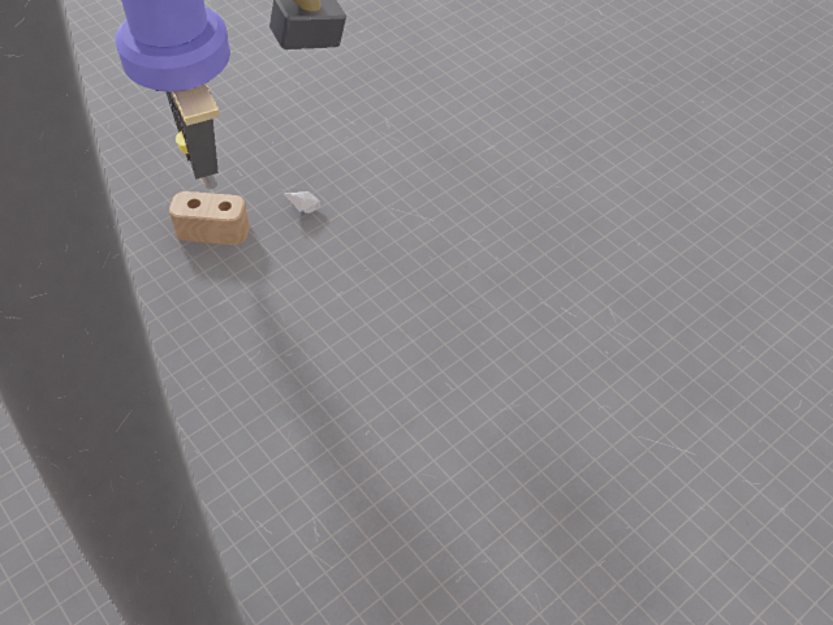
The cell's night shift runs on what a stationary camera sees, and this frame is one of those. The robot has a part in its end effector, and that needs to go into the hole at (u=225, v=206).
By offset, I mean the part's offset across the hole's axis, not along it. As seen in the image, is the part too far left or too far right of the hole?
Too far left

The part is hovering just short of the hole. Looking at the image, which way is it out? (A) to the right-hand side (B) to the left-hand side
B

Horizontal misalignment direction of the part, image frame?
left

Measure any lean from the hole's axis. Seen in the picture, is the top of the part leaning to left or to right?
left

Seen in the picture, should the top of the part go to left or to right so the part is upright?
right

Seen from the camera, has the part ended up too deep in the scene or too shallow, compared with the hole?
Too deep

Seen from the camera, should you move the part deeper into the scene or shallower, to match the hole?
Shallower
